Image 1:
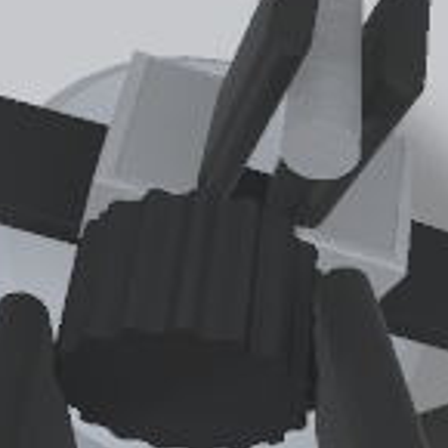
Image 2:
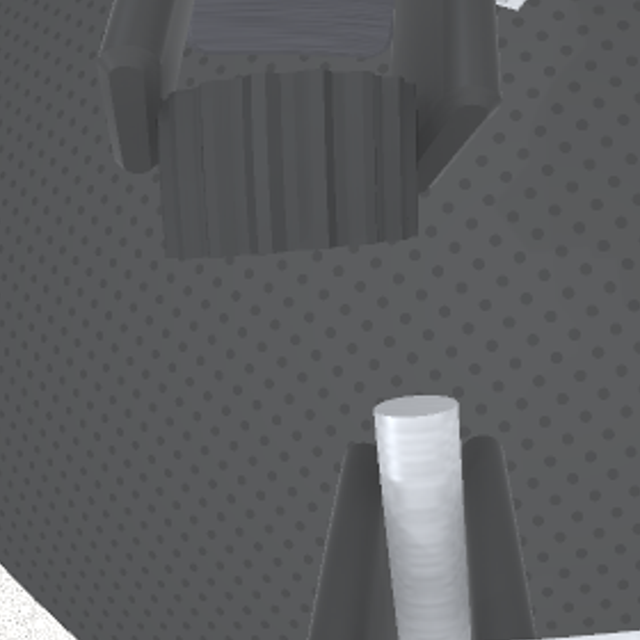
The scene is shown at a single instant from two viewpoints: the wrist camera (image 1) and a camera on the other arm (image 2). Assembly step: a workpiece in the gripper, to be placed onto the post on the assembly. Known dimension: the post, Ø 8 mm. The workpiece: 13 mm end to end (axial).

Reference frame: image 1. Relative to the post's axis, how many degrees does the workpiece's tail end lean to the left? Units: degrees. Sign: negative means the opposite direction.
-1
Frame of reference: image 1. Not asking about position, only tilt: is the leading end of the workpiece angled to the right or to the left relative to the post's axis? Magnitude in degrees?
Left, 1°
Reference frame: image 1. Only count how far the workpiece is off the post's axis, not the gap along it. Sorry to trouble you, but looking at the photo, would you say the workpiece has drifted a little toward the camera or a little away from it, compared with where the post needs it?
away
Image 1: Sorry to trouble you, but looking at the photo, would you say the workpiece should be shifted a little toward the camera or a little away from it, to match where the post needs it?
toward
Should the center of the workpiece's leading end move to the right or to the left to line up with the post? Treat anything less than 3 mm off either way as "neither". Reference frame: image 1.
Right
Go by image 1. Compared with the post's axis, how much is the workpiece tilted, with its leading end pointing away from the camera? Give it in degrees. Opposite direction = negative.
-5
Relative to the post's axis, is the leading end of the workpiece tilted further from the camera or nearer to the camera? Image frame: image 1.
Nearer
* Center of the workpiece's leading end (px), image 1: [198, 267]
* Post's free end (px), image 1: [320, 151]
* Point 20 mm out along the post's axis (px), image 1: [309, 306]
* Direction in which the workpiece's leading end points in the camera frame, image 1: [0.07, -0.85, 0.53]
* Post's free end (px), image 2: [415, 405]
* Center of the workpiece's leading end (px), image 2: [292, 241]
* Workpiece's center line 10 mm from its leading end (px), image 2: [287, 129]
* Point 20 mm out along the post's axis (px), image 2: [400, 193]
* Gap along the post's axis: 16.4 mm
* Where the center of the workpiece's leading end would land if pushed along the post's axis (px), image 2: [311, 422]
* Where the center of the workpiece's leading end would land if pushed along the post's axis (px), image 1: [221, 145]
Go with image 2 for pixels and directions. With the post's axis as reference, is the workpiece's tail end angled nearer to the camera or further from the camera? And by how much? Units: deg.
Nearer, 5°
